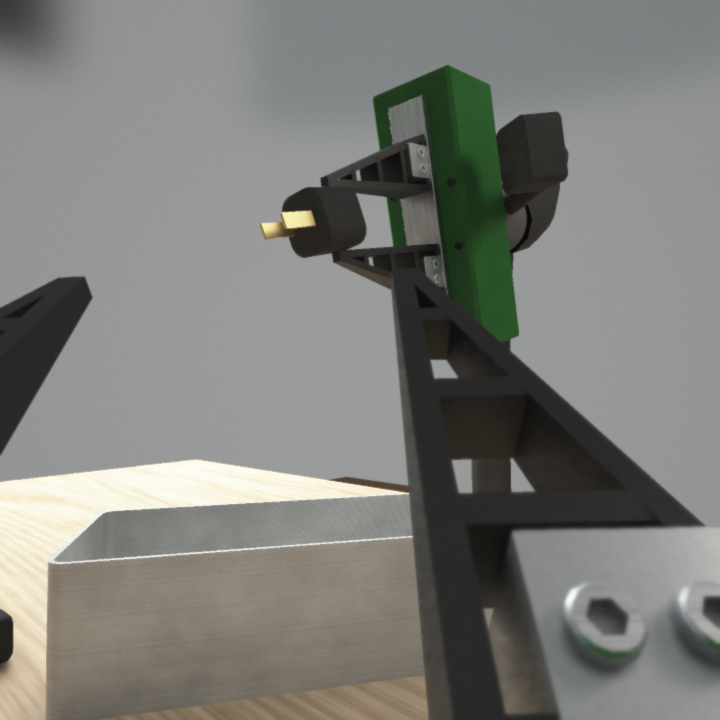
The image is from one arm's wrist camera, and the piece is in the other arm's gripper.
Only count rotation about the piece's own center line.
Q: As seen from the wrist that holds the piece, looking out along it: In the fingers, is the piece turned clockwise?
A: Yes
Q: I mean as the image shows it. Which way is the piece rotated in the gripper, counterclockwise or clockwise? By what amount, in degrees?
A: 8° counterclockwise
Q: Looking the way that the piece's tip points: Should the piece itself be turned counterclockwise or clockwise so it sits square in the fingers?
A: Counterclockwise
